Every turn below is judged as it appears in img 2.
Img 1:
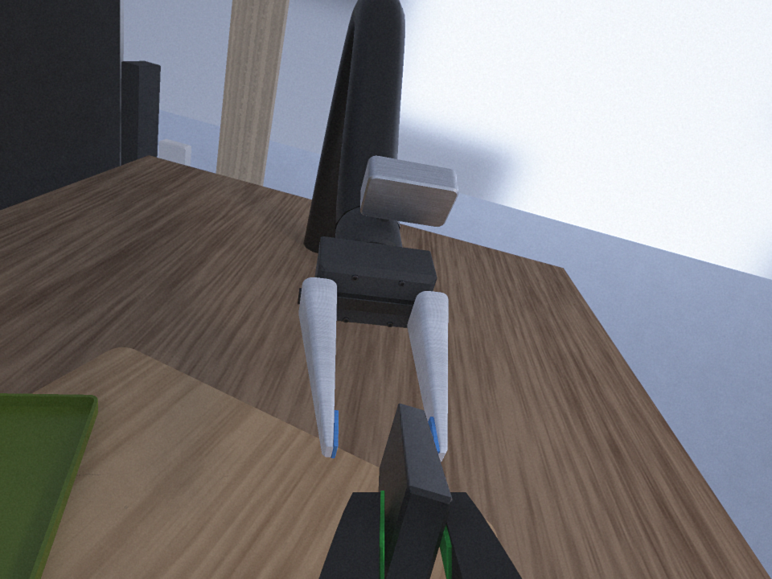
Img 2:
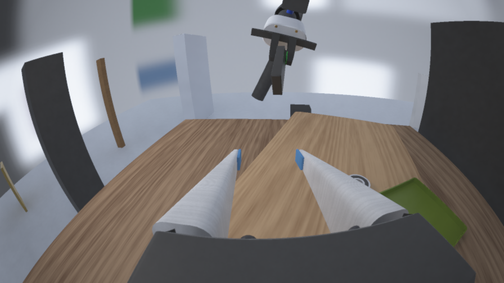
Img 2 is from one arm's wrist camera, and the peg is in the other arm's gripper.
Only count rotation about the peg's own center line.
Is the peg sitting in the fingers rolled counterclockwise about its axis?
yes

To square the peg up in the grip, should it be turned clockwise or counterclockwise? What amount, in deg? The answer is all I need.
clockwise, 16.3 deg

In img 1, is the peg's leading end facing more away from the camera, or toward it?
away
